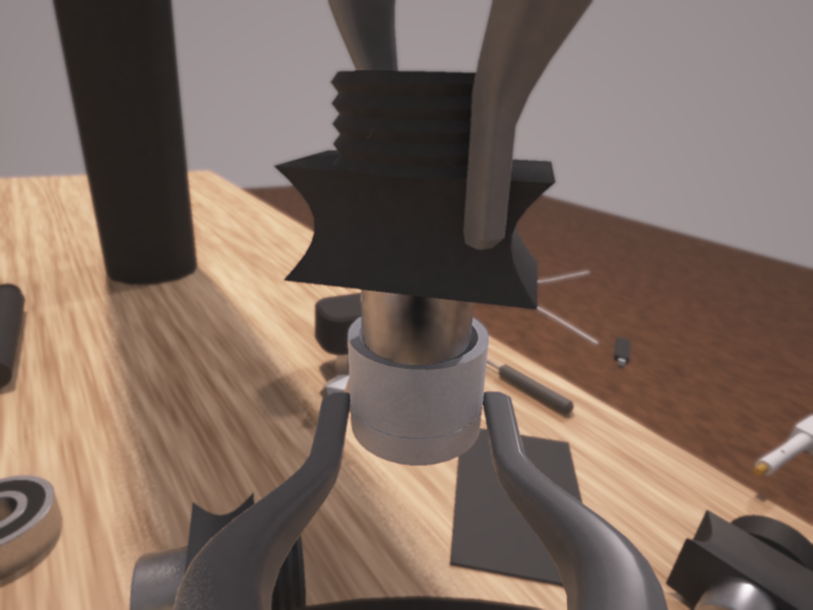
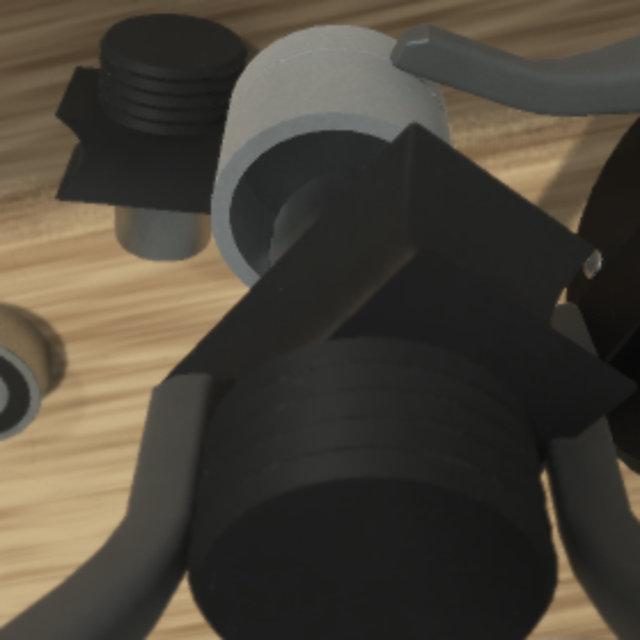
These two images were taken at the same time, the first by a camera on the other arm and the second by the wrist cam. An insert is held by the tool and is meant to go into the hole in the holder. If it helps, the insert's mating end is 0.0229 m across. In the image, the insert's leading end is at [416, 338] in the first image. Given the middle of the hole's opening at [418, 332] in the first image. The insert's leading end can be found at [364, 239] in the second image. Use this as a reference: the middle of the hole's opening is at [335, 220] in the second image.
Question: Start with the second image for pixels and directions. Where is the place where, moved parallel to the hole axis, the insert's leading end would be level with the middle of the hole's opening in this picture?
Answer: [364, 235]

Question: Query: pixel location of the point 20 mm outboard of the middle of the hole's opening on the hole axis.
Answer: [333, 328]

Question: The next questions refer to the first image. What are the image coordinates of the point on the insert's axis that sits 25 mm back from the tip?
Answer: [419, 222]

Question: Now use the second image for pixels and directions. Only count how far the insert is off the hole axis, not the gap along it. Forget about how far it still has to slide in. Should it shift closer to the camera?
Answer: Yes

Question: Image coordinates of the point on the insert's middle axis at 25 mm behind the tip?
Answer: [367, 382]

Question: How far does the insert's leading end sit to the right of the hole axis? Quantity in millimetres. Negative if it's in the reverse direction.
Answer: 3.5

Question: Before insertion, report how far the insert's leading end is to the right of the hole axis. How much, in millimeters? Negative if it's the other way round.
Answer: 3.5

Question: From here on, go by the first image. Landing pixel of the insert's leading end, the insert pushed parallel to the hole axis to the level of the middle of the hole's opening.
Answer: [416, 341]

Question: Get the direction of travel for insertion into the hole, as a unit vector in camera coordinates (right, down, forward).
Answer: [-0.02, 0.91, 0.41]

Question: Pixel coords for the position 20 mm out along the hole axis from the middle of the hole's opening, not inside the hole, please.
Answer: [421, 245]

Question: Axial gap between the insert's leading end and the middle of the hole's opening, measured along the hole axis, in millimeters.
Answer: 0.8 mm
